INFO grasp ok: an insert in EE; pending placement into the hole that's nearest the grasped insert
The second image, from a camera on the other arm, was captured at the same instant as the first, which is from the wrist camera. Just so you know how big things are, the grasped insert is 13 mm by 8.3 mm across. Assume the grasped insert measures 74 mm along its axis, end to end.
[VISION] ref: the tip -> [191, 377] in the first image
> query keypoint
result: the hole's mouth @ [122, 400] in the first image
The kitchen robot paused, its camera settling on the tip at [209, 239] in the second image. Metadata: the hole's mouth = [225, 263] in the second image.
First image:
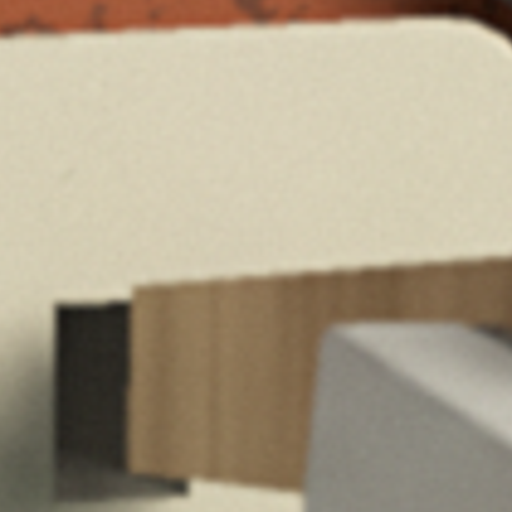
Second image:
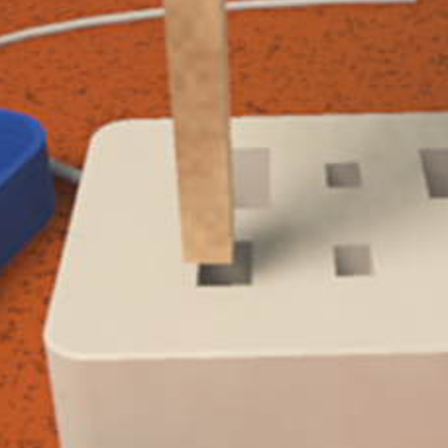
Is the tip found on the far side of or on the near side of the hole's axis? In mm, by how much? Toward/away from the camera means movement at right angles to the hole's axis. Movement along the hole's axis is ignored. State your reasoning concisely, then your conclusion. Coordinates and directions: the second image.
The second image: tip at [209, 239], hole at [225, 263]
The first image: tip at [191, 377], hole at [122, 400]
Let g be the gap along the axis, d the offset away from the second image's camera, and s the offset to the right in the second image
s ≈ -2.5 mm
In the second image it looks 4.2 mm out along the axis: 0.83 g + 0.55 d = 4.2
In the first image it looks -2.9 mm across the axis (down is positive): 0.92 d + 0.39 s = -2.9
Solving: g = 6.4 mm, d = -2.1 mm
=> near side, 2.1 mm
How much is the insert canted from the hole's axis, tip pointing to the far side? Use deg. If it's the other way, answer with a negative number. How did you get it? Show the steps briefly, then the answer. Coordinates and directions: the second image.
Tip at [209, 239]
30 mm back along its center line: [200, 92]
If it were straight, that would be at [200, 84]
The difference has a component of 7.5 px to the near side
At about 2.68 px/mm, that's 7.5 / 2.68 = 2.8 mm
Its back end leans asin(2.8 / 30) = 5° that way, so its tip points to the far side
=> 5
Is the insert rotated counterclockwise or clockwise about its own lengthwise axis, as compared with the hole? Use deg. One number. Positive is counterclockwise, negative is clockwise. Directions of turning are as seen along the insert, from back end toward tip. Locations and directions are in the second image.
-2
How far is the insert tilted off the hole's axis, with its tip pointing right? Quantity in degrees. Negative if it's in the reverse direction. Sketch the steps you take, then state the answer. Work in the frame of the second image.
Tip at [209, 239]
30 mm back along its center line: [200, 92]
If it were straight, that would be at [200, 84]
The difference has a component of 0.2 px right
At about 6.21 px/mm, that's 0.2 / 6.21 = 0.0 mm
Its back end leans asin(0.0 / 30) = 0° that way
=> 0
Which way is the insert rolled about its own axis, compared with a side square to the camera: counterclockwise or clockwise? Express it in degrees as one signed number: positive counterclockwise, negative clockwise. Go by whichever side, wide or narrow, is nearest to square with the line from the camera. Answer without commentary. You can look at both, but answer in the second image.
-5
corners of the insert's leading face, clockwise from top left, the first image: [131, 285], [252, 283], [250, 470], [129, 472]
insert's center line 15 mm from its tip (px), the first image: [279, 380]
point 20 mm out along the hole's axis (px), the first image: [232, 435]
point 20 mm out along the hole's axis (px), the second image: [220, 166]
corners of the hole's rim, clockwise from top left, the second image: [199, 242], [252, 240], [252, 285], [195, 287]
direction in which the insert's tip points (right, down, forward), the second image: [0.02, 0.79, 0.62]
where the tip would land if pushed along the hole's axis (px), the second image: [211, 270]
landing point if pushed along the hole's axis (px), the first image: [156, 368]
